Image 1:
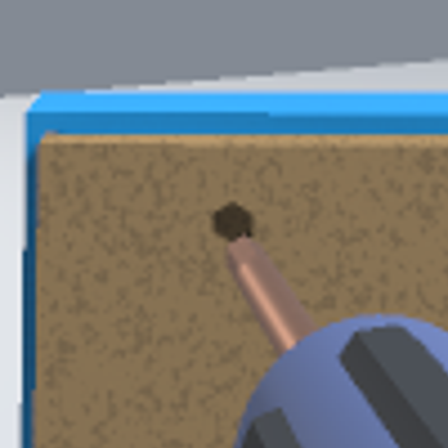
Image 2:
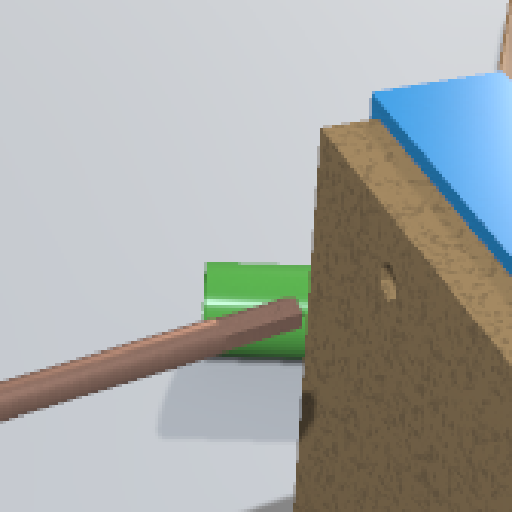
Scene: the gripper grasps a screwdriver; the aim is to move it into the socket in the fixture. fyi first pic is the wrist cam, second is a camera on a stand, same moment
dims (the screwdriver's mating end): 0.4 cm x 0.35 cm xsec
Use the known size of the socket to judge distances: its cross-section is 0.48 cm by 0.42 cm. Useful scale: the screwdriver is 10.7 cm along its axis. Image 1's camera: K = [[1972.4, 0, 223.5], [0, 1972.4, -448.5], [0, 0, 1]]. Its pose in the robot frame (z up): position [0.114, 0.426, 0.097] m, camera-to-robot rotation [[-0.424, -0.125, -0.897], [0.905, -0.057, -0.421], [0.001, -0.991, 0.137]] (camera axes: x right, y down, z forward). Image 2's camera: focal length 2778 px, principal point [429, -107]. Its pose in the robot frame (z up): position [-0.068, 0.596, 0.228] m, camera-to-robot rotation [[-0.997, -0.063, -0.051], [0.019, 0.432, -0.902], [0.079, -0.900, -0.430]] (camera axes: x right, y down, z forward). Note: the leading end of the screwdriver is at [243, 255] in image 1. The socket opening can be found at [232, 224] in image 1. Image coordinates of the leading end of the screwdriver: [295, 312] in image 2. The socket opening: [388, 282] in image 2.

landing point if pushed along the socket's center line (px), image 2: [392, 292]
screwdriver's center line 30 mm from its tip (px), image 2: [48, 387]
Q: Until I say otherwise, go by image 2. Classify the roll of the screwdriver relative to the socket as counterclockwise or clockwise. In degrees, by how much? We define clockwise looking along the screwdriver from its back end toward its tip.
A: Can't tell exactly from this view: somewhere between 23.0° clockwise and 5.0° counterclockwise. A closer look or another angle would help.
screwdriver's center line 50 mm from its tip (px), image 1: [334, 400]
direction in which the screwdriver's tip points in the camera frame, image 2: [0.83, -0.18, 0.53]
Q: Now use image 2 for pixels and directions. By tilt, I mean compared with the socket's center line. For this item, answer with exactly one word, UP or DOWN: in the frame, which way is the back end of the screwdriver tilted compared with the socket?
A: DOWN
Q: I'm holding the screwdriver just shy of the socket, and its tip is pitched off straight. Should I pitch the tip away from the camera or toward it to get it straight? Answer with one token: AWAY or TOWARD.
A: TOWARD
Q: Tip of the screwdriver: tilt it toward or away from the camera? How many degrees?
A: Toward, 6.6°
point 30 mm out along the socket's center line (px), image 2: [135, 331]
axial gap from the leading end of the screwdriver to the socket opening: 11.8 mm
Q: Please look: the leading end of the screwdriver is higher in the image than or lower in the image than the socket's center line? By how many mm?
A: lower, 1.3 mm
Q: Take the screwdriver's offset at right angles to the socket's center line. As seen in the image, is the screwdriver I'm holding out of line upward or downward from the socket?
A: downward
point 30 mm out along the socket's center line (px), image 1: [228, 291]
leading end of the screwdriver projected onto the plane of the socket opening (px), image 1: [244, 231]
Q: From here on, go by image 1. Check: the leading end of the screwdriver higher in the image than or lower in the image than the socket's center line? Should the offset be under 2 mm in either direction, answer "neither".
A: neither
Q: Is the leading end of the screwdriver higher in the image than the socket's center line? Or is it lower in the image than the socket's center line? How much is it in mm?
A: lower, 0.6 mm
